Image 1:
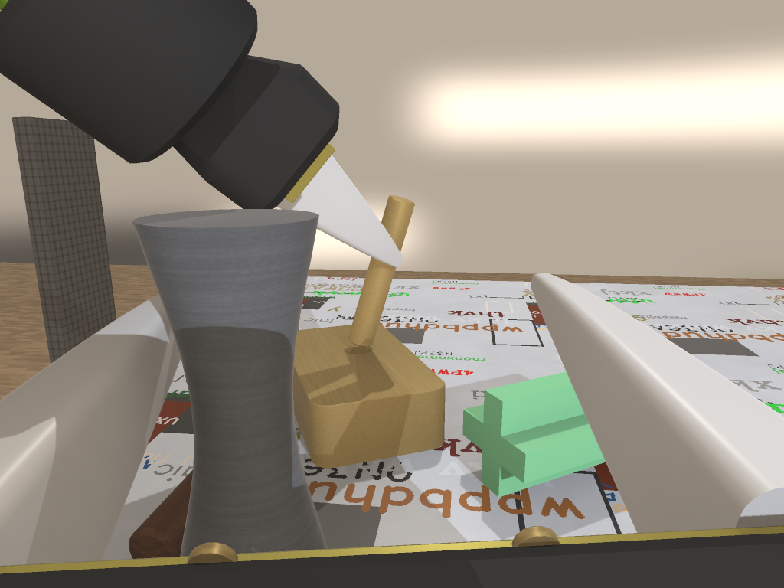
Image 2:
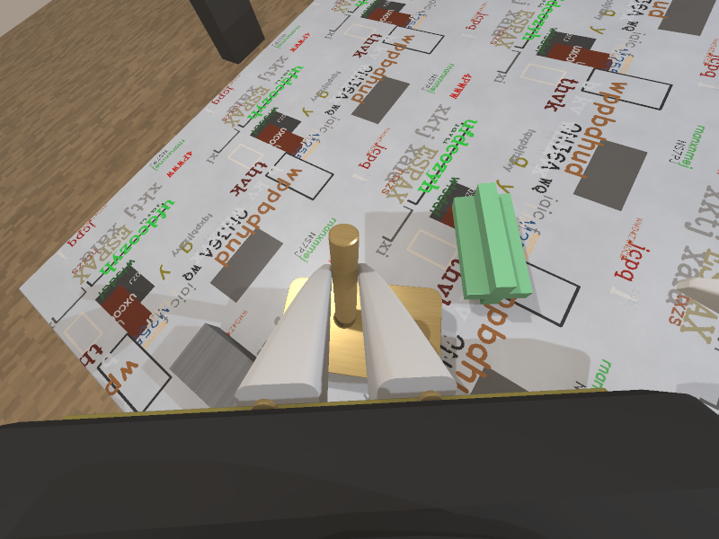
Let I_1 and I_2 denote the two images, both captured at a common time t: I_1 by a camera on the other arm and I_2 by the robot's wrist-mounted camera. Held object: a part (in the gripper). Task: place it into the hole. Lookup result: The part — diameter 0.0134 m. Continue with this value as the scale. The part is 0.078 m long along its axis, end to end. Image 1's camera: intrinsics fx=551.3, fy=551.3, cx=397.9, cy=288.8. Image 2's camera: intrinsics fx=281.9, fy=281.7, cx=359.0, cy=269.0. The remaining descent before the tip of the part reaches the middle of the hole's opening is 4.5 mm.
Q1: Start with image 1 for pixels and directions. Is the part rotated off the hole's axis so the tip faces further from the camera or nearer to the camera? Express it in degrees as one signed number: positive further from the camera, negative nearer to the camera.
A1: 4
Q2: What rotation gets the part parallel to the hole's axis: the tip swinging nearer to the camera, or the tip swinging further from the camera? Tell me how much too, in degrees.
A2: Nearer, 4°
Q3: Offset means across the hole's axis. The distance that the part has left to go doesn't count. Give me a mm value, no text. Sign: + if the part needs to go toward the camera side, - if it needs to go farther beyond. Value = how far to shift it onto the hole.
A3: -1.4
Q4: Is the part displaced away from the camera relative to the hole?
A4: No
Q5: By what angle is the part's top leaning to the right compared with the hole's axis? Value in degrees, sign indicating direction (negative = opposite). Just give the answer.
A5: 16
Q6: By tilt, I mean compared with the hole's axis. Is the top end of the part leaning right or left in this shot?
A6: Right.
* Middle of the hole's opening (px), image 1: (357, 349)
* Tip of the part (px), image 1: (360, 341)
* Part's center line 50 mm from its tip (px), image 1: (386, 252)
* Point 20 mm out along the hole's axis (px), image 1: (357, 312)
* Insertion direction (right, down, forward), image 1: [0.00, 0.97, 0.23]
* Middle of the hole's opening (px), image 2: (344, 317)
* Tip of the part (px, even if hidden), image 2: (345, 314)
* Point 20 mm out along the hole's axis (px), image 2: (338, 309)
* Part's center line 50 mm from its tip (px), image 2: (344, 270)
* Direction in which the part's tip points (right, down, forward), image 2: [-0.03, 0.58, 0.81]
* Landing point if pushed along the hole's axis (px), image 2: (347, 316)
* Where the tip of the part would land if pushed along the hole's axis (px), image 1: (360, 350)
